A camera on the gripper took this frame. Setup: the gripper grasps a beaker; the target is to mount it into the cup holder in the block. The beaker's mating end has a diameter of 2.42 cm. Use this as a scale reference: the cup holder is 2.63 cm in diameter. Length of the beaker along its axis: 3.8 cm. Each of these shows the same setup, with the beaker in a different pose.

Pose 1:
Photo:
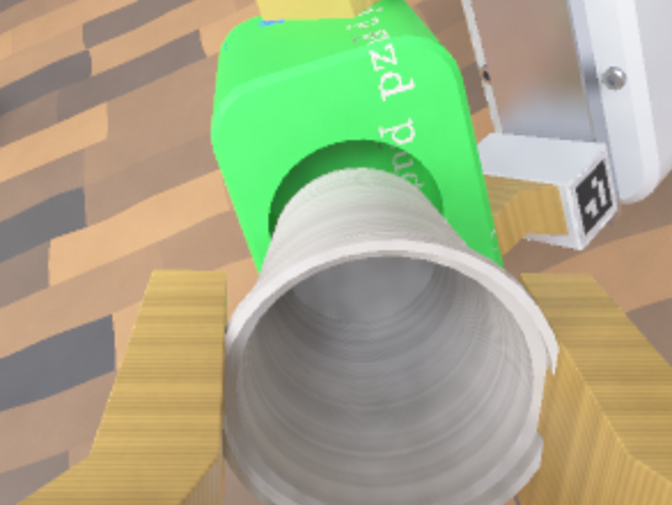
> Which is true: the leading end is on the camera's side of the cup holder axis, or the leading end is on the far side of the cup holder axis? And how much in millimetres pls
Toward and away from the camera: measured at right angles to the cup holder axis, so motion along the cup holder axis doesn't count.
far side, 0.5 mm
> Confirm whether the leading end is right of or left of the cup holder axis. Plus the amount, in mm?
left, 0.7 mm
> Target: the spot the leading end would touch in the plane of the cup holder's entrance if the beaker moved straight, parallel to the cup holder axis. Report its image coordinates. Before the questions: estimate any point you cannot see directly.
[352, 225]
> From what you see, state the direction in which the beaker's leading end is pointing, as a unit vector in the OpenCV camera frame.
[0.01, -0.33, 0.94]

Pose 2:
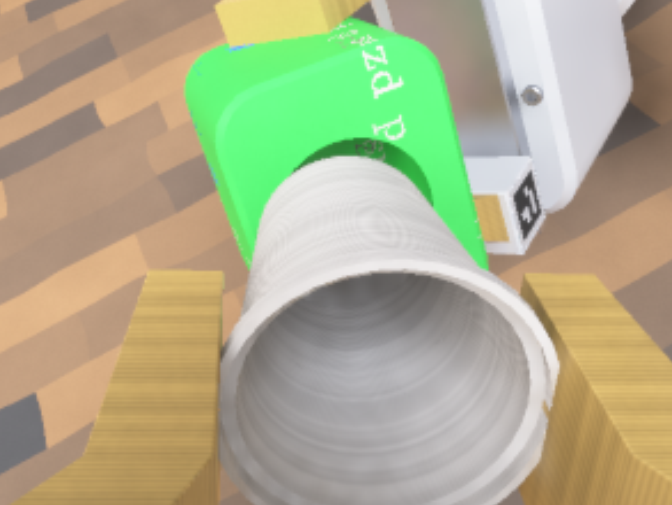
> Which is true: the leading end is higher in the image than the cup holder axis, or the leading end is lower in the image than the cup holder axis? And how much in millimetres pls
higher, 2.3 mm
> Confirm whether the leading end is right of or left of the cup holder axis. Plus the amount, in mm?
left, 5.4 mm
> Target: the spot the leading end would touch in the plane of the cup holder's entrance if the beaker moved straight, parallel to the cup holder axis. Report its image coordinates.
[321, 208]
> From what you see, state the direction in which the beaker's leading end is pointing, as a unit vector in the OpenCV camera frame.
[-0.04, -0.41, 0.91]

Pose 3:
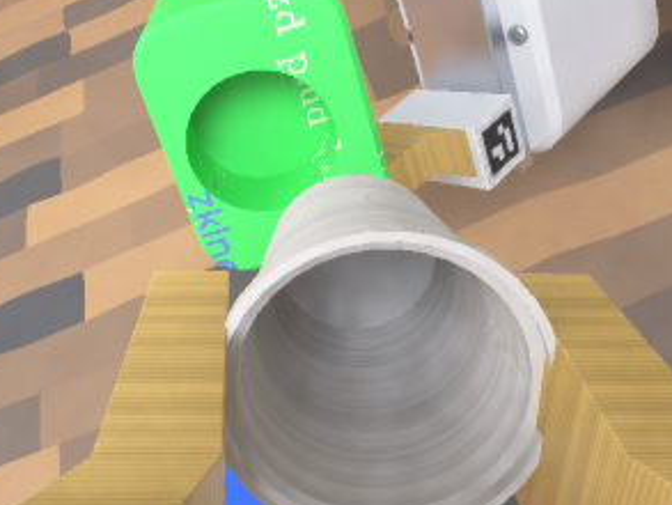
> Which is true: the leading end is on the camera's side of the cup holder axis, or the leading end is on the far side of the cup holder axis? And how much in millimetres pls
far side, 6.9 mm
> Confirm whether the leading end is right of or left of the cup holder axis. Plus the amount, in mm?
right, 12.0 mm
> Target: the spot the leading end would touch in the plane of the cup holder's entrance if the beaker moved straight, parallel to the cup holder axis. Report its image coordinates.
[334, 168]
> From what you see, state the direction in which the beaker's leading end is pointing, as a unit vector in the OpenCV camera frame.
[0.01, -0.29, 0.96]

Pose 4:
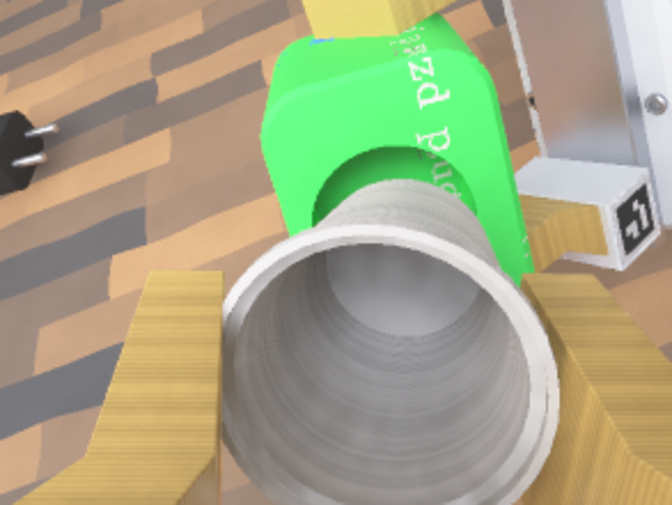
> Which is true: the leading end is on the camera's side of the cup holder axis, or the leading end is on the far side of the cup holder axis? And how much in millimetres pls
camera's side, 0.9 mm
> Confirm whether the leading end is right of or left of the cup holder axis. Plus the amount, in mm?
right, 0.2 mm
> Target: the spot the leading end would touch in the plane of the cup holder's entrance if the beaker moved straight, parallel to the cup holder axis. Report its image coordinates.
[394, 217]
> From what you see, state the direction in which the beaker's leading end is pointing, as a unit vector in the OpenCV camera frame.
[0.22, -0.26, 0.94]

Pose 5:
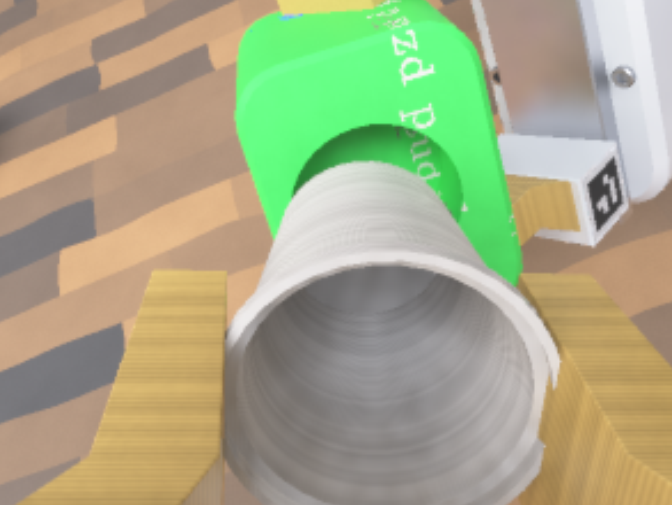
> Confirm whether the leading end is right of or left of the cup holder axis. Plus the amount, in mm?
left, 3.3 mm
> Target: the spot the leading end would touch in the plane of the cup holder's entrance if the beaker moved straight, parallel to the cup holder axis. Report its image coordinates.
[355, 211]
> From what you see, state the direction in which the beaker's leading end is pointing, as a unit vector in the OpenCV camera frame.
[0.04, -0.37, 0.93]

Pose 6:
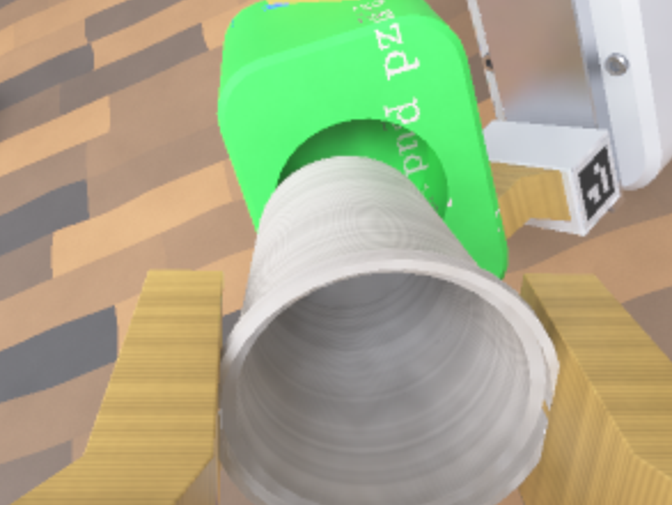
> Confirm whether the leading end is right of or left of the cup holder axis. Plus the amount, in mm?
left, 3.6 mm
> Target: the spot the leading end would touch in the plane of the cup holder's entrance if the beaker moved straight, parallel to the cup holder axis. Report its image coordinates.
[337, 206]
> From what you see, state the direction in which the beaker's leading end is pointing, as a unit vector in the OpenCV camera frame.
[-0.04, -0.41, 0.91]
